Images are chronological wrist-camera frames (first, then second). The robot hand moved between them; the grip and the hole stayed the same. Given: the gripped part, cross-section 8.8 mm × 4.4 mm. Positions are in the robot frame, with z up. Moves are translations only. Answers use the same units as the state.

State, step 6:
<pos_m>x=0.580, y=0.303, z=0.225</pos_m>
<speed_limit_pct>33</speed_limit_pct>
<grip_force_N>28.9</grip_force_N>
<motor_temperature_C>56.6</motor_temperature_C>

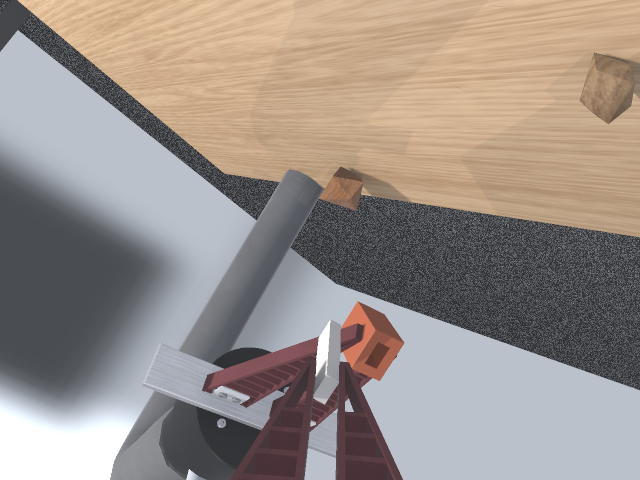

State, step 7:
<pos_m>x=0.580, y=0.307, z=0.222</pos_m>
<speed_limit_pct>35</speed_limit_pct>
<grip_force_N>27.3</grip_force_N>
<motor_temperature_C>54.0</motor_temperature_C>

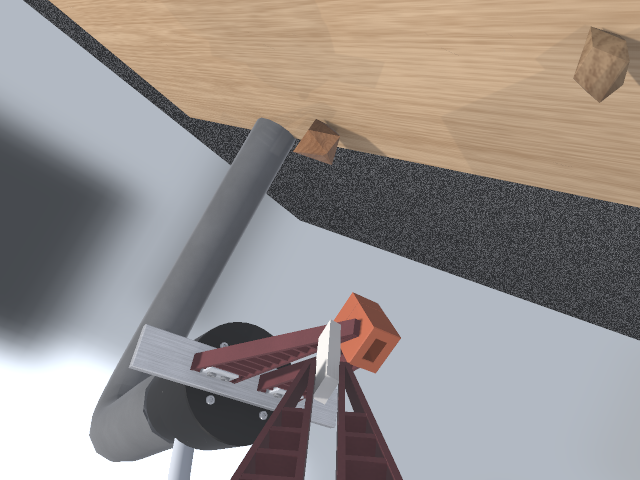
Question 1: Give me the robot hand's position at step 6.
x=0.580, y=0.303, z=0.225

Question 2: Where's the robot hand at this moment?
x=0.580, y=0.307, z=0.222

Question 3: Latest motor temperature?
54.0 C

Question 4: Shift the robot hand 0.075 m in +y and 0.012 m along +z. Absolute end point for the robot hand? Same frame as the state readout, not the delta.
x=0.580, y=0.382, z=0.234
